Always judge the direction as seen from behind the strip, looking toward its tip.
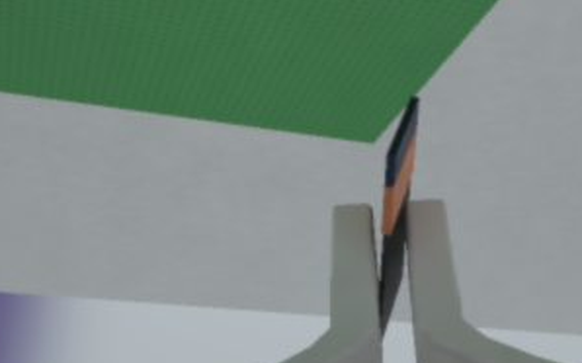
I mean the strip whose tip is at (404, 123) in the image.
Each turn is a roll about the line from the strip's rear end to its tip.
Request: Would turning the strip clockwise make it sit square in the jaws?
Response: Yes
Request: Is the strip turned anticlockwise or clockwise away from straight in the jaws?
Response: Anticlockwise
